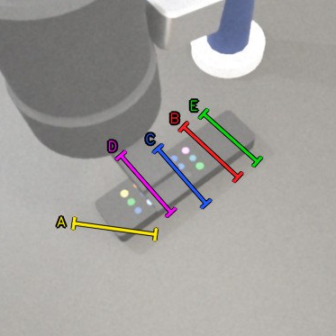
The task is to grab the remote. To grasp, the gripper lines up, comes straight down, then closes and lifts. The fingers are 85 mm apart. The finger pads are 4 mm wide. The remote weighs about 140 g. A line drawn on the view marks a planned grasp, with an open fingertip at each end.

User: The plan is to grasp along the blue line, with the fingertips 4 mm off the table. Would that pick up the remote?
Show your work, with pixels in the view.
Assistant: Open fingertips: [157, 148] and [206, 203]
Way in: clear.
The fingers overlap it by 15 mm from their tips.
Width at the pads: 47 mm
Once gripped, the pads press on it head-on.
Weight: about 140 g
Center of mass: [178, 172], 2 mm horizontally from the middle of where it's gripped
The pads can hold that.
Answer: Yes
